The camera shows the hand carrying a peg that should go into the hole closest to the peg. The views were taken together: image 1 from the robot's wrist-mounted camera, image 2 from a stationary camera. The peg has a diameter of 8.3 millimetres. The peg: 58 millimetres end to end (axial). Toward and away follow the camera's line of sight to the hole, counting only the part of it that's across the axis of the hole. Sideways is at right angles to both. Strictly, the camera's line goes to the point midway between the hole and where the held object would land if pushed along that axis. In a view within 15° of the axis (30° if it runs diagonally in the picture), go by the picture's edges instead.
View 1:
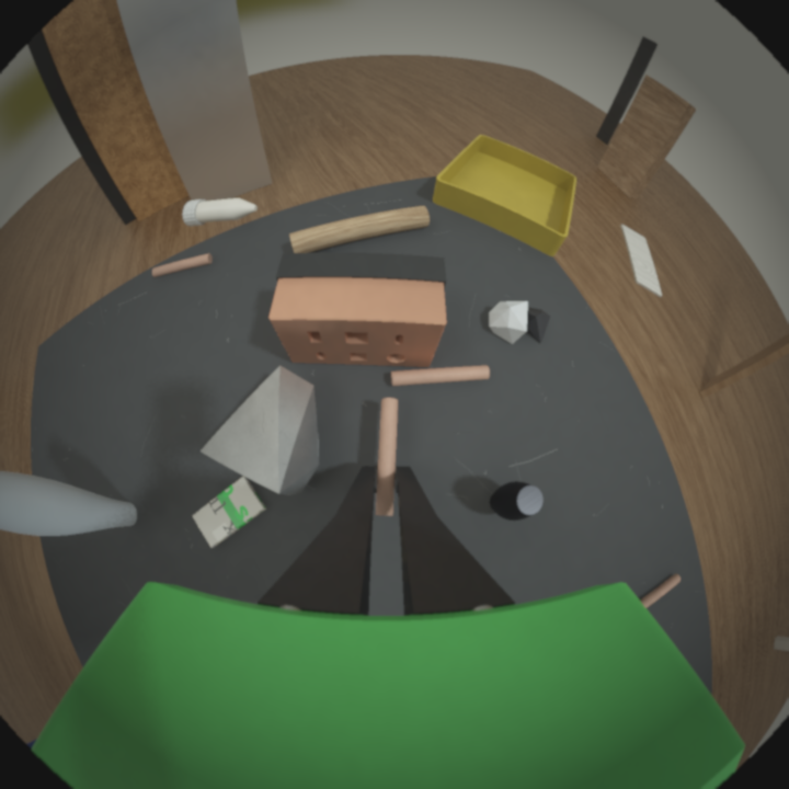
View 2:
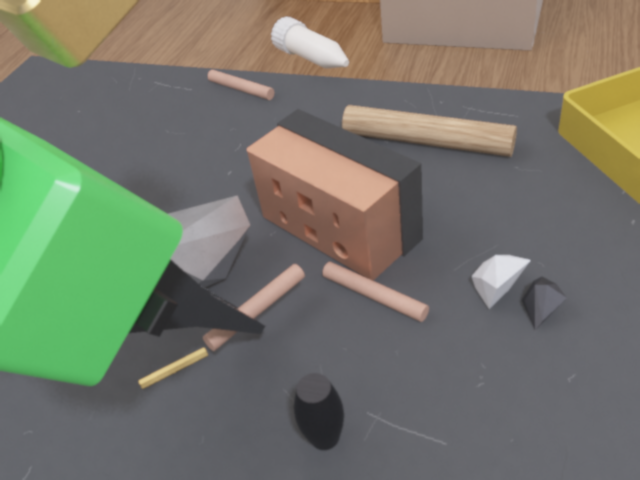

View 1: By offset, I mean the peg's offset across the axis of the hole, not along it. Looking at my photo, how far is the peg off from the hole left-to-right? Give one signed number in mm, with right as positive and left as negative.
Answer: -3.1 mm

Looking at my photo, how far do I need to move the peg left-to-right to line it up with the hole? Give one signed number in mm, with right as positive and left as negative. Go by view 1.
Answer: +3.1 mm

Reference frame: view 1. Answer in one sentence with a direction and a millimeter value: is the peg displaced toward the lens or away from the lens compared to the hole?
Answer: It is displaced 5.2 mm toward the lens.
